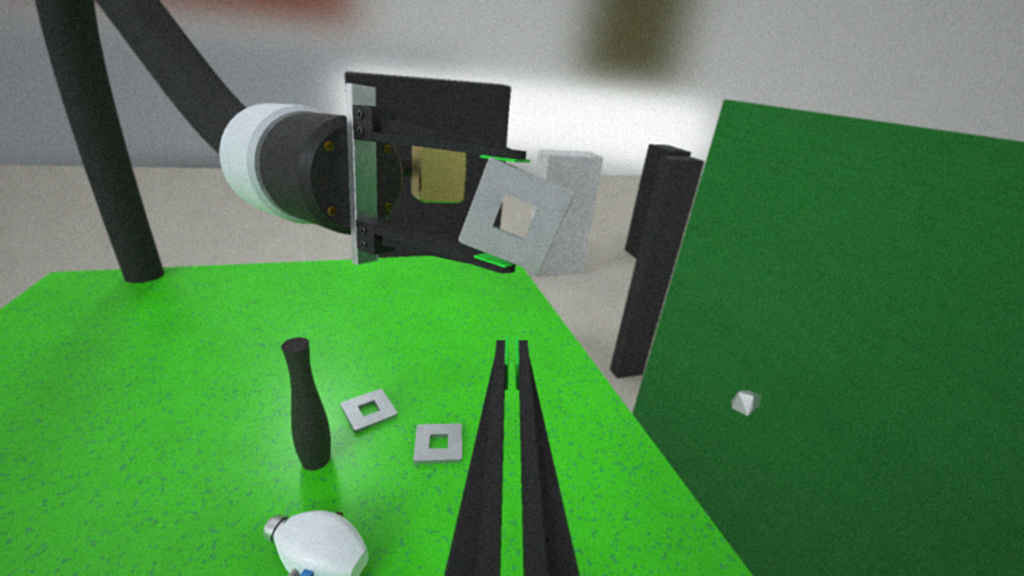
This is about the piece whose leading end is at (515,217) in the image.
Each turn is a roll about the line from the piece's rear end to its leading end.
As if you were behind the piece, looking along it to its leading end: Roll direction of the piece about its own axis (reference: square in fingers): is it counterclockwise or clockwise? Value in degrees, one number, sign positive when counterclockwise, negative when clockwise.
+17.1
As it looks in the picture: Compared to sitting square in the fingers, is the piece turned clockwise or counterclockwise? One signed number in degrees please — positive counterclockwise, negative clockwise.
-17.1
